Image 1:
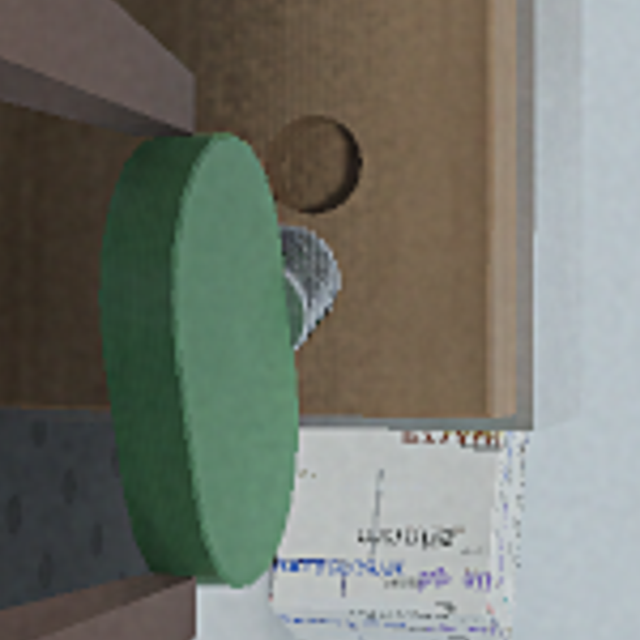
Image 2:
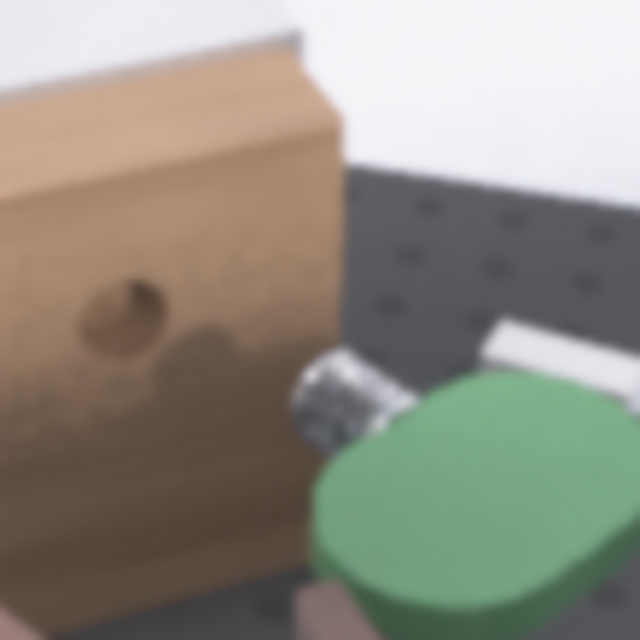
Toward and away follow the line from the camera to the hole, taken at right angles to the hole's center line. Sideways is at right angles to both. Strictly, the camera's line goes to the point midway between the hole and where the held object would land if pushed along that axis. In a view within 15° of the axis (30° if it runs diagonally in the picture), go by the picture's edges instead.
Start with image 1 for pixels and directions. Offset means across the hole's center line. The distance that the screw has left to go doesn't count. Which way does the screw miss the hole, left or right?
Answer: right
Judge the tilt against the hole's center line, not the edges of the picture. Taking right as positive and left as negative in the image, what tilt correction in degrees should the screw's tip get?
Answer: -2°
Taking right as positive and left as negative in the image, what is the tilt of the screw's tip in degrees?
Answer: 2°
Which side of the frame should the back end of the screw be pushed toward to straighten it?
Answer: Right
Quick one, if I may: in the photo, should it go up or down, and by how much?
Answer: Up, 12.3 mm
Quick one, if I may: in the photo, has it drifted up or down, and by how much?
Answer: Down, 12.3 mm
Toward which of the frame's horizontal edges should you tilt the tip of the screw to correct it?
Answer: Toward the bottom edge
